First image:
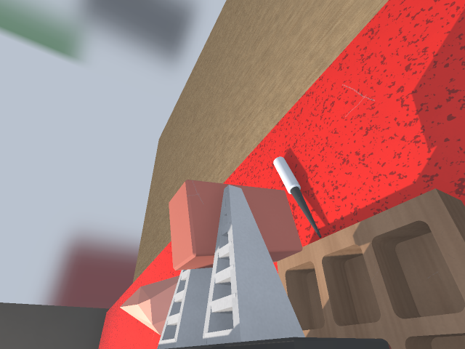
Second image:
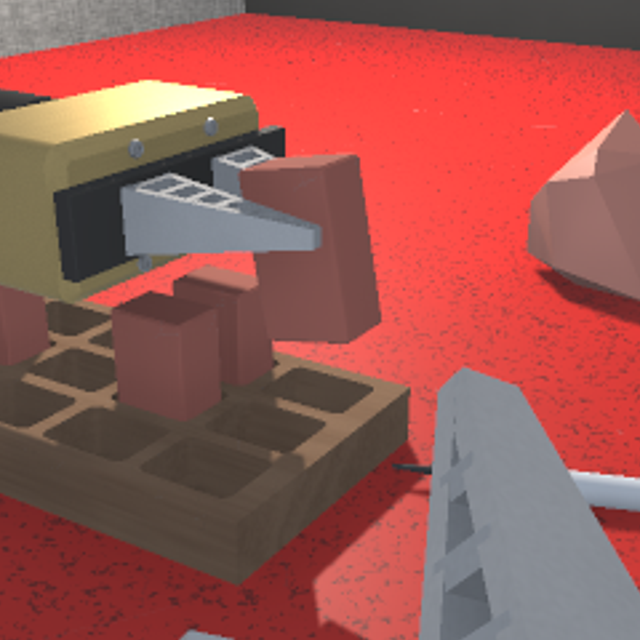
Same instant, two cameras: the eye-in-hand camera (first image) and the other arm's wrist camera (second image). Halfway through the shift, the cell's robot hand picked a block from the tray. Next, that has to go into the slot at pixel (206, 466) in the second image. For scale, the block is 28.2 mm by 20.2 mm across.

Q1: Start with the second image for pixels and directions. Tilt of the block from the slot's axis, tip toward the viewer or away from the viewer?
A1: toward
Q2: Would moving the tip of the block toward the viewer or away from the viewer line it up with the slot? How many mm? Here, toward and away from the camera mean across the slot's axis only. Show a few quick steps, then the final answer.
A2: The second image: tip at (325, 331), slot at (206, 466)
The first image: tip at (280, 226), slot at (410, 268)
Let g be the gap along the axis, d the offset away from the second image's camera, and s the offset to the right in the second image
s ≈ 35.7 mm
In the second image it looks 37.1 mm out along the axis: 0.87 g + 0.5 d - 0.03 s = 37.1
In the first image it looks -6.2 mm across the axis (down is positive): 0.88 d - 0.48 s = -6.2
Solving: g = 36.7 mm, d = 12.4 mm
=> toward, 12.4 mm
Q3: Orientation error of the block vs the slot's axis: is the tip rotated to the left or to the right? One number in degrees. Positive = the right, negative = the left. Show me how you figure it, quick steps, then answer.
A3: Tip at (325, 331)
30 mm back along its center line: (309, 230)
If it were straight, that would be at (326, 232)
The difference has a component of 16.4 px to the left
At about 3.57 px/mm, that's 16.4 / 3.57 = 4.6 mm
Its tail end leans asin(4.6 / 30) = 9° that way, so its tip points to the right
=> 9
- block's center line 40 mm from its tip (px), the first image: (201, 225)
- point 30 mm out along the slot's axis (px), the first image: (360, 257)
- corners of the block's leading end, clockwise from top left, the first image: (262, 208), (285, 191), (302, 248), (275, 260)
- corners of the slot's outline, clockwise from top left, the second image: (134, 468), (188, 434), (276, 463), (226, 500)
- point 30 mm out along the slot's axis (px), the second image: (201, 373)
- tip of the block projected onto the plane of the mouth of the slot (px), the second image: (324, 442)
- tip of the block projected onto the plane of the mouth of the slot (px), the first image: (335, 239)
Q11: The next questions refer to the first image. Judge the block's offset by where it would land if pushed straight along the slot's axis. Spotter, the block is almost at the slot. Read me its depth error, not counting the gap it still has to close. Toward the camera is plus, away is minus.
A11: -37.5 mm
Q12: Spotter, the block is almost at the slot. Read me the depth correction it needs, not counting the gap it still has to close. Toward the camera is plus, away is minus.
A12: +37.5 mm
